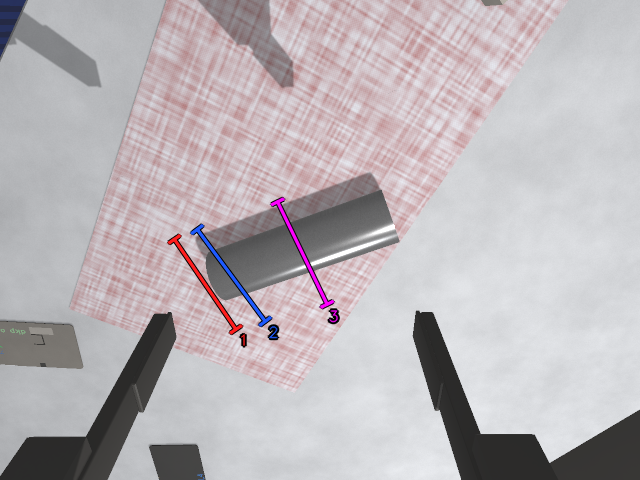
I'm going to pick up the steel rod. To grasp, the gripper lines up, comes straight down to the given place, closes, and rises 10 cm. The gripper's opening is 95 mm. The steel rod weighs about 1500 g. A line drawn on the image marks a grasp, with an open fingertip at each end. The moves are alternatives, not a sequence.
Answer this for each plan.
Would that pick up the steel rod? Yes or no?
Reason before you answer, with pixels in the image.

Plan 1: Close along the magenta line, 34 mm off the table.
Open fingertips: (277, 201) and (327, 304)
Way in: clear.
The fingers overlap it by 8 mm from their tips.
They meet a corner or a slope.
That's too steep for friction to hold.
Answer: No

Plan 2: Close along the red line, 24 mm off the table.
Open fingertips: (174, 239) and (235, 329)
Way in: clear.
Between the pads: nothing. They close 6 mm to the side of it.
Answer: No
